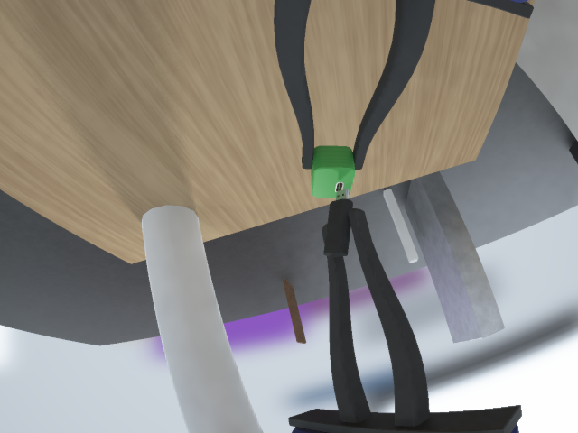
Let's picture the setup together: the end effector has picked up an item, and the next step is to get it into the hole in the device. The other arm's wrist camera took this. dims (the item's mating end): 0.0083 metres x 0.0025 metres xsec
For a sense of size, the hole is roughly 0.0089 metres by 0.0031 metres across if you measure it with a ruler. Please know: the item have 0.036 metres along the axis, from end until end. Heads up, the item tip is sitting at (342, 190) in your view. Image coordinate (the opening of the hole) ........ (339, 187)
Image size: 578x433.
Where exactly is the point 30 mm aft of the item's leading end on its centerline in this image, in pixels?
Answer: (336, 243)
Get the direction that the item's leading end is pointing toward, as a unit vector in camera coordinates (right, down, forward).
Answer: [0.16, -0.93, 0.32]
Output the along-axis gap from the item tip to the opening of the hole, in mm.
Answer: 4.6 mm
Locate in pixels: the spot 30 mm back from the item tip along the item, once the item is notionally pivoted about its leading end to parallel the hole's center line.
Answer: (347, 239)
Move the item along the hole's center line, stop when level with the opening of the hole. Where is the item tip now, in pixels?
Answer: (342, 183)
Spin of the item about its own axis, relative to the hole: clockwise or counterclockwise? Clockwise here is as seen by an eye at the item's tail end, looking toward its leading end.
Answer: clockwise
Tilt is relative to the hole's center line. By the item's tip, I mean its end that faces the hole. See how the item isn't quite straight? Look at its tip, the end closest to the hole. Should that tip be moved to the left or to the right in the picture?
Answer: Left
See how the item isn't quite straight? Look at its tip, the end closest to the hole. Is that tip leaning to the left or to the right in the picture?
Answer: Right
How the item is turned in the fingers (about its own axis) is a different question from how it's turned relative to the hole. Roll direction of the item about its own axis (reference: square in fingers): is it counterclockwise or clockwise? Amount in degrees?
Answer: Can't tell exactly from this view: somewhere between 31° clockwise and 3° clockwise. I'd look again from closer, or from another side.
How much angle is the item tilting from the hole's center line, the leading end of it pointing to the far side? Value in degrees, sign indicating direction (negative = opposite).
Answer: -10
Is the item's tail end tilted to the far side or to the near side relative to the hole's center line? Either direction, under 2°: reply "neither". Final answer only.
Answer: far side
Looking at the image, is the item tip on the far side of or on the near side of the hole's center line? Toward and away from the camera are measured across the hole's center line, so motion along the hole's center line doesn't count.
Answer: near side
